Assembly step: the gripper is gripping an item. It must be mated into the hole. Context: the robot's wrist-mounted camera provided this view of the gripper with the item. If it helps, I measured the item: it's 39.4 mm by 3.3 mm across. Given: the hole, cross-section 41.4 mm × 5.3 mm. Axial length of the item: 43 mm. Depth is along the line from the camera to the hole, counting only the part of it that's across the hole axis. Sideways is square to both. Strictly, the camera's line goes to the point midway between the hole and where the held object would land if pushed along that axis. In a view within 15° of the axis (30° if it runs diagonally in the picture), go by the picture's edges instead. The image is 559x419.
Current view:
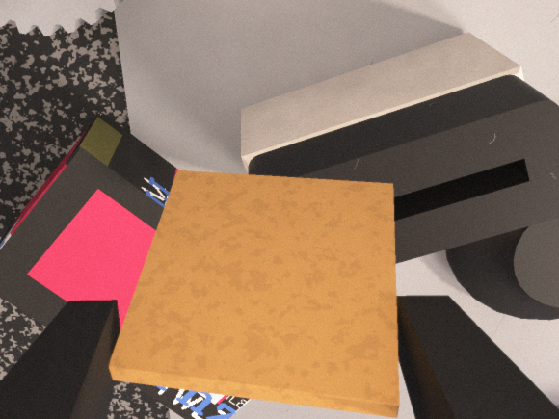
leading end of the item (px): (282, 182)
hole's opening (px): (425, 200)
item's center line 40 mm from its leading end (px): (250, 372)
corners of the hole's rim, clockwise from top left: (325, 218), (524, 158), (529, 181), (332, 239)
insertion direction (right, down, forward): [0.05, -0.36, 0.93]
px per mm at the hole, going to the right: 5.0
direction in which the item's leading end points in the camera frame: [0.20, -0.61, 0.76]
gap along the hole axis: 14.3 mm
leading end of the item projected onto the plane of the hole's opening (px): (278, 153)

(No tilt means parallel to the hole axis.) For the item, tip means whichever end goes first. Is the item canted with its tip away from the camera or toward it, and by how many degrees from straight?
Tip toward the camera, 13°

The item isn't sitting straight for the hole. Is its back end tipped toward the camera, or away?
Away

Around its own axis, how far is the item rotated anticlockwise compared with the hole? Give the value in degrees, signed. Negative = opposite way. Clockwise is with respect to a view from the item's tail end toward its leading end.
-18

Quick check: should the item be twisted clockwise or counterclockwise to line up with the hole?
counterclockwise

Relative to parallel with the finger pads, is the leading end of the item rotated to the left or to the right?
right

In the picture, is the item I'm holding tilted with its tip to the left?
No

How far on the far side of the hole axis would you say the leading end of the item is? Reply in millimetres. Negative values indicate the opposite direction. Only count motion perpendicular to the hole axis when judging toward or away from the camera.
-21.0

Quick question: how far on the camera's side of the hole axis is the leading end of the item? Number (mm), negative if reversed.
21.0
